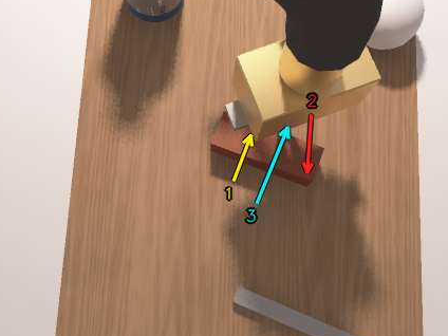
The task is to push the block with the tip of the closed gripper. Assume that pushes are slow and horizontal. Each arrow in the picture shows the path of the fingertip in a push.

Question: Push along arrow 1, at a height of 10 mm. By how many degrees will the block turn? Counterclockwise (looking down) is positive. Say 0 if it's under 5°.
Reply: -31
